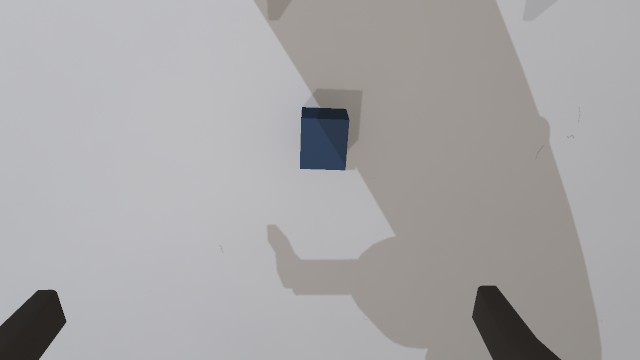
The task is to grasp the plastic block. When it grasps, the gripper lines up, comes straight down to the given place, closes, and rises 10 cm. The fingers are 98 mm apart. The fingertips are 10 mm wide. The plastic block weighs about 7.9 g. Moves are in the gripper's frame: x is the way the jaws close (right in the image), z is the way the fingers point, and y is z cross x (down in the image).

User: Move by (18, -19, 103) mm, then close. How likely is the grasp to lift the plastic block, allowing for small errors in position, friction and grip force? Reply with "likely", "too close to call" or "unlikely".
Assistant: too close to call
